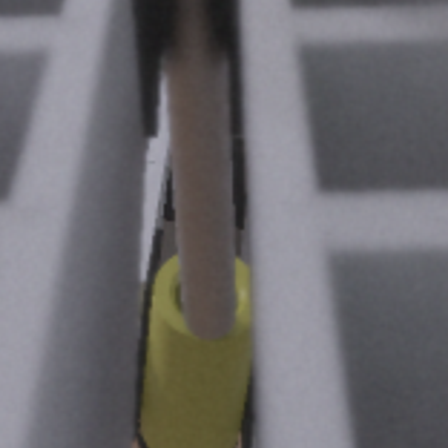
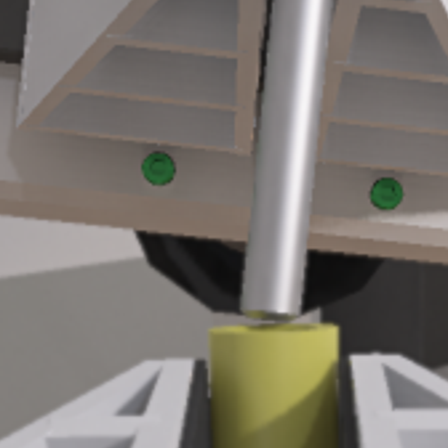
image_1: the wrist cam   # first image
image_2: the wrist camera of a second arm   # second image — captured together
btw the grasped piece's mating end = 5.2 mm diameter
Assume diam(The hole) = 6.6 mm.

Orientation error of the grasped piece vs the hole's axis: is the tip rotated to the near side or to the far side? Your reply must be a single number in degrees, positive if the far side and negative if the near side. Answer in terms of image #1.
7
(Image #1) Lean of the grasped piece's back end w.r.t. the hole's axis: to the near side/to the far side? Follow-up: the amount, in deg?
near side, 7 degrees
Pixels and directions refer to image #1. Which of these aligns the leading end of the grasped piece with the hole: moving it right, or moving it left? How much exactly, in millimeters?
left, 1 mm
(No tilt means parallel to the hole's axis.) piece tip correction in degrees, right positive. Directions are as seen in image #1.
-7
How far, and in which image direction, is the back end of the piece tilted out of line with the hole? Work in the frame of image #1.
7° to the left
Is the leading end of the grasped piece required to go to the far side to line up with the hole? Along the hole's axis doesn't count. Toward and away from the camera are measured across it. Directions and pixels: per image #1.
yes
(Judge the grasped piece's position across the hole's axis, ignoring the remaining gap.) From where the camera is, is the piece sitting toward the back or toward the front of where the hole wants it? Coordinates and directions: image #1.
front
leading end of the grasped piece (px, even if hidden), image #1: (210, 317)
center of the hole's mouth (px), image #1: (207, 292)
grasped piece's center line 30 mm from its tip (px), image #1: (197, 91)
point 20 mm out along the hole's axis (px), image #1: (228, 136)
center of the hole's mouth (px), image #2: (272, 328)
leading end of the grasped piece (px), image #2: (269, 320)
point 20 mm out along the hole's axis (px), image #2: (266, 88)
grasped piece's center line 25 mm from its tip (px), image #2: (298, 42)
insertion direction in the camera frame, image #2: [0.03, 1.00, 0.09]
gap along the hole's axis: 0 mm
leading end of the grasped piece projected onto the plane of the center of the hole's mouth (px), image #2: (269, 325)
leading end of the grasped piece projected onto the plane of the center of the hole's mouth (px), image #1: (209, 321)
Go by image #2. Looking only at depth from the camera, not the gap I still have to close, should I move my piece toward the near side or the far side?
Toward the near side.
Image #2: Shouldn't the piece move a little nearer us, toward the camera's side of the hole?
Yes
